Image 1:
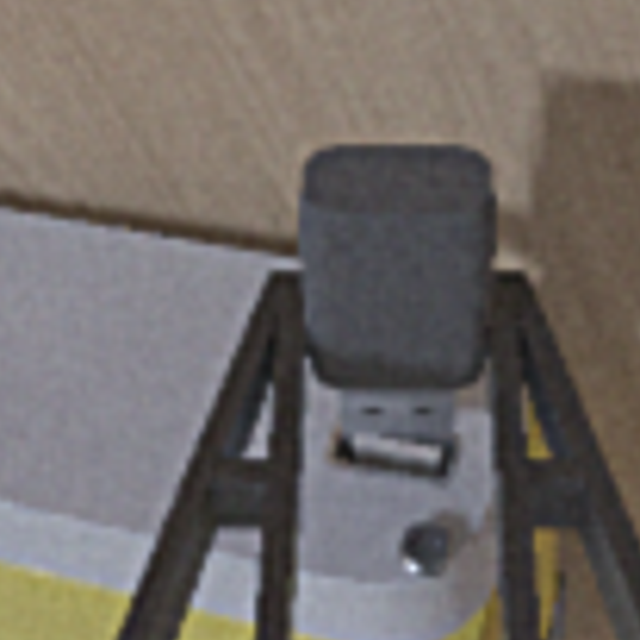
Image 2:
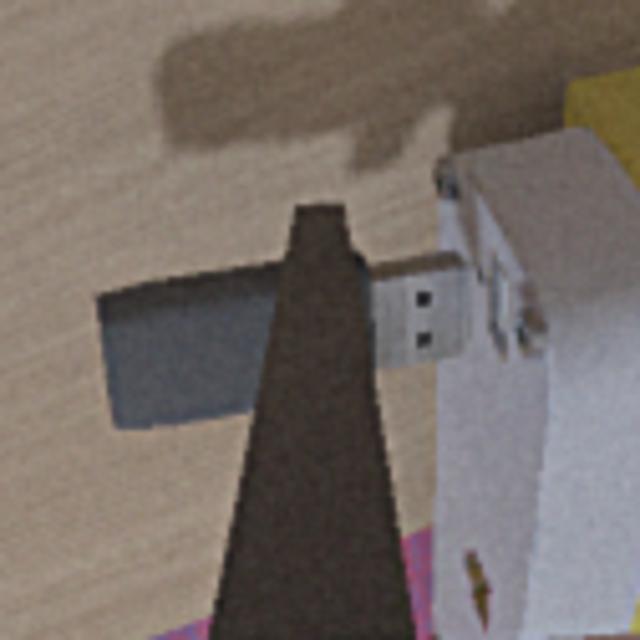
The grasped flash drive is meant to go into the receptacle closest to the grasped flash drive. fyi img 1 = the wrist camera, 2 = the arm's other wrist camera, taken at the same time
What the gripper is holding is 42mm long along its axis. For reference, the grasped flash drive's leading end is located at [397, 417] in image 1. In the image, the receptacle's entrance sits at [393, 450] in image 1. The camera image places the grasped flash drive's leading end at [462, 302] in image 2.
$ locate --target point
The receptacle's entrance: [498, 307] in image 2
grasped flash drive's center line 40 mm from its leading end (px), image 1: [397, 193]
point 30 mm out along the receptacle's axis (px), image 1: [362, 292]
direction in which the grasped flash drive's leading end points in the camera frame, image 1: [0.00, 0.52, 0.85]
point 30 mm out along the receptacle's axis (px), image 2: [249, 369]
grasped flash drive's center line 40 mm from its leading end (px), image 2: [124, 360]
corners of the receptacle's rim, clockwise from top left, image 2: [492, 254], [508, 283], [504, 359], [489, 330]
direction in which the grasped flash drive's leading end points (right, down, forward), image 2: [0.97, -0.15, 0.19]
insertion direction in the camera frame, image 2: [0.97, -0.22, 0.12]
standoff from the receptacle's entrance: 4 mm
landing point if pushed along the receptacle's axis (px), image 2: [492, 294]
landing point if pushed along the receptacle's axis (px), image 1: [400, 434]
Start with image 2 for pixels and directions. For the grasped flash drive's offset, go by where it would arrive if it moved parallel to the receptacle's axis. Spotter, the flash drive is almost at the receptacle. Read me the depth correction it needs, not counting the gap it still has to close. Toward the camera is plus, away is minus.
+1 mm
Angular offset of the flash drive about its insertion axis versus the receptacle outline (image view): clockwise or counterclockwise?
counterclockwise
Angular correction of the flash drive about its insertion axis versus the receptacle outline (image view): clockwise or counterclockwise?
clockwise
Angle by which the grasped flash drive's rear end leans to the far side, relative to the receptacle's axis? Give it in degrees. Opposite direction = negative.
-5
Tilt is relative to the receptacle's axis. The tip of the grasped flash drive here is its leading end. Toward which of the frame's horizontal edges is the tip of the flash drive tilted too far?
Toward the bottom edge
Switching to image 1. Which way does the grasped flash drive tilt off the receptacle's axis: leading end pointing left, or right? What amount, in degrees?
left, 5 degrees
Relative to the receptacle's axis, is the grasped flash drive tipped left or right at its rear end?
right
